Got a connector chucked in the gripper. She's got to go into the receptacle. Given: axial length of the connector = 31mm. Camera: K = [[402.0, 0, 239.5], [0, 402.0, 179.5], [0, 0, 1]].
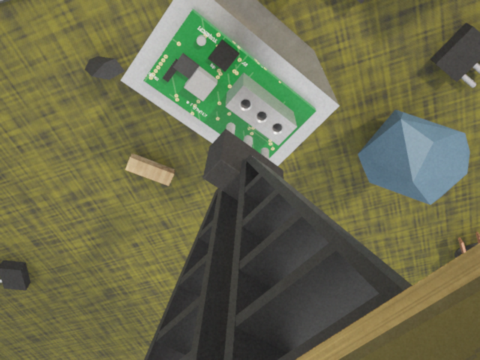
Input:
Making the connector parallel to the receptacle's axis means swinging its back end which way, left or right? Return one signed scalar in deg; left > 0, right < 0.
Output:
-2

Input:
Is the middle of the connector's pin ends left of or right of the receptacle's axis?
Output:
Left

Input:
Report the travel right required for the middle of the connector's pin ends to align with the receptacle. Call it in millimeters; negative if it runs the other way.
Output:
5

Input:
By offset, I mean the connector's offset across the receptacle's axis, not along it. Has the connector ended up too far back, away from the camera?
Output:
Yes

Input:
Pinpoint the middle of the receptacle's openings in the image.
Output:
[261, 116]

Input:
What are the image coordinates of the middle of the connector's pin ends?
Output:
[248, 139]

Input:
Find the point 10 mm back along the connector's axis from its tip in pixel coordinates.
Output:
[247, 153]

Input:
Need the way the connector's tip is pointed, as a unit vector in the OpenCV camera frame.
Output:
[0.05, -0.59, 0.81]

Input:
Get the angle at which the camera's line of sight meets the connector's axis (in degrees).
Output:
31°

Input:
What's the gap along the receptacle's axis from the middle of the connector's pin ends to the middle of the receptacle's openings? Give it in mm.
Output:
11 mm

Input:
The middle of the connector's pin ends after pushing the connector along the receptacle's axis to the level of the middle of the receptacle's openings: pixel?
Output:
[247, 124]

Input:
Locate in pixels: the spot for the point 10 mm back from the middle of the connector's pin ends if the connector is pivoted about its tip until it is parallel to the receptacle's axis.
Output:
[248, 153]
